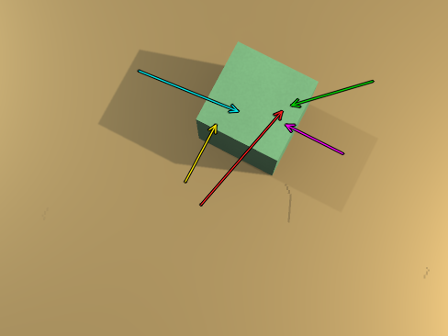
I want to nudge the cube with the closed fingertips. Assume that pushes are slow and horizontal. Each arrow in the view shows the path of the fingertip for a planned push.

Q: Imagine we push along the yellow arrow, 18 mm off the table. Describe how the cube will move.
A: It slides, and turns clockwise by about 15° (seen from above).
